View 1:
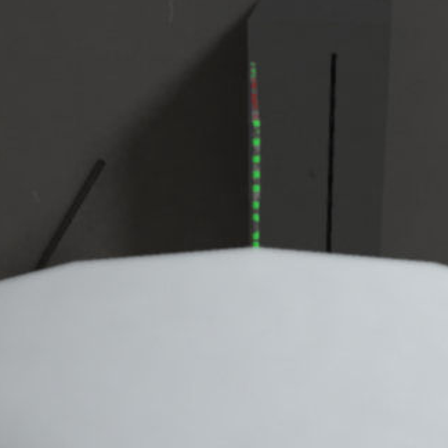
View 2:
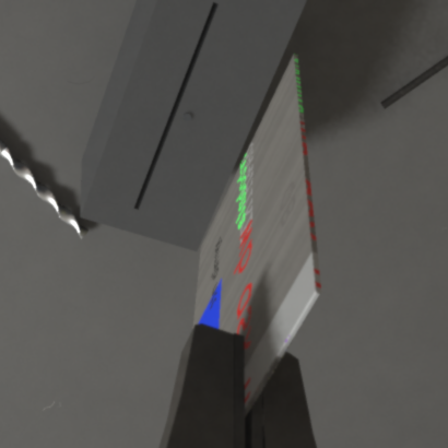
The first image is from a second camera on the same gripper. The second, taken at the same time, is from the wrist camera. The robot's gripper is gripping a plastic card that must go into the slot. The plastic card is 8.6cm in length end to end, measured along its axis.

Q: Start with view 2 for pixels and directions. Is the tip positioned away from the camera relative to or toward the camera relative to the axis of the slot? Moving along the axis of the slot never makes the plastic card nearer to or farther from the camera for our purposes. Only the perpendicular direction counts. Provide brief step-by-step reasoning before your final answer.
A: View 2: tip at (245, 158), slot at (173, 112)
View 1: tip at (252, 186), slot at (330, 170)
Let g be the gap along the axis, d the offset away from view 2's camera, and s the offset to the right in view 2
s ≈ 13.1 mm
In view 2 it looks 13.6 mm out along the axis: 0.35 g + 0.93 d - 0.08 s = 13.6
In view 1 it looks 6.2 mm out along the axis: 0.31 g - 0.67 d + 0.68 s = 6.2
Solving: g = 14.0 mm, d = 10.5 mm
So: Away
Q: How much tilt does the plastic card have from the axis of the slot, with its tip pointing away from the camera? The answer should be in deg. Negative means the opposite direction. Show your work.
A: If it were straight, the plastic card would be seen about 25° from end-on
It's seen about 27° from end-on
Its tail end leans 27 - 25 = 2° away from the camera, so its tip points toward the camera
So: -2
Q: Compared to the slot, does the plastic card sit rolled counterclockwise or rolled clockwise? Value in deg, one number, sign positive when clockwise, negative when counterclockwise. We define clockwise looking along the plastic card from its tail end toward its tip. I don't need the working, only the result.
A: 0
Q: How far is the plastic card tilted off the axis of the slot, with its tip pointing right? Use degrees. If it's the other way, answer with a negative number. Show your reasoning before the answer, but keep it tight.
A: Tip at (245, 158)
50 mm back along its center line: (242, 284)
If it were straight, that would be at (286, 266)
The difference has a component of 47.3 px left
At about 5.45 px/mm, that's 47.3 / 5.45 = 8.7 mm
Its tail end leans asin(8.7 / 50) = 10° that way, so its tip points right
So: 10
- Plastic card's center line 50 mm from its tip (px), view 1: (254, 243)
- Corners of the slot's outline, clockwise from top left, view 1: (330, 57), (336, 58), (330, 272), (325, 272)
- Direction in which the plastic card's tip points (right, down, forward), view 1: [-0.04, -0.33, 0.94]
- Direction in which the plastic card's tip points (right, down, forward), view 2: [0.02, -0.60, 0.80]
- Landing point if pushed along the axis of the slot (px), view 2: (237, 135)
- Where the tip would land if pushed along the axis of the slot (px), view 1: (259, 166)
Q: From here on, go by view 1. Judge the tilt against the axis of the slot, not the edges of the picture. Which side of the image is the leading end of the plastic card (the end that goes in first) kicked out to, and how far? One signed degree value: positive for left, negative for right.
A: 5°
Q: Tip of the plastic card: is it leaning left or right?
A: Left.
